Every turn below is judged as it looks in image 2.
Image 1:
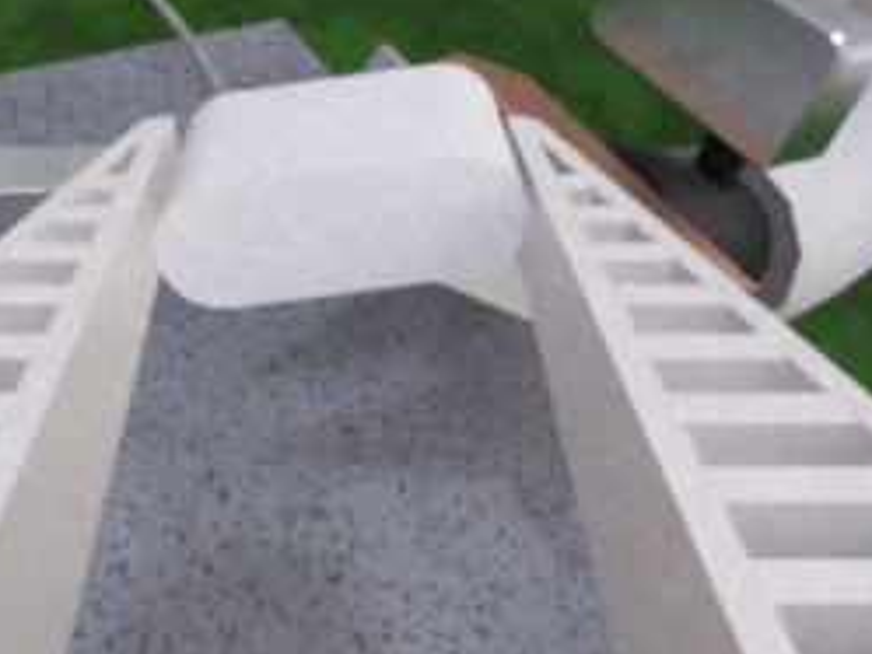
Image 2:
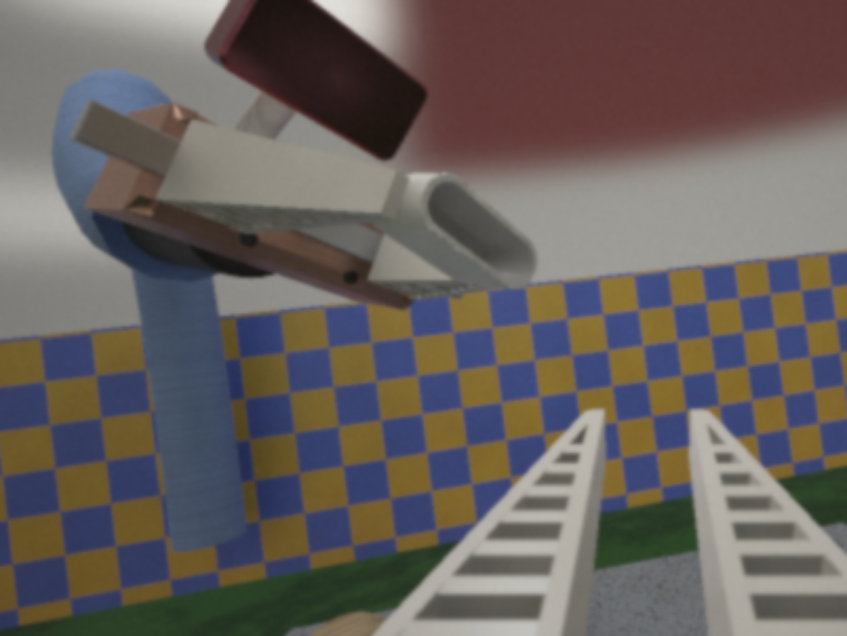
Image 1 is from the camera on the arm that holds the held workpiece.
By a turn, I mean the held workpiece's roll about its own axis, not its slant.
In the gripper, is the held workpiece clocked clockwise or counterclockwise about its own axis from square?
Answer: Clockwise

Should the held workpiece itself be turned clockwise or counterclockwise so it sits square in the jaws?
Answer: Counterclockwise

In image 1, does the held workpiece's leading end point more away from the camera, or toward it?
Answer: Away
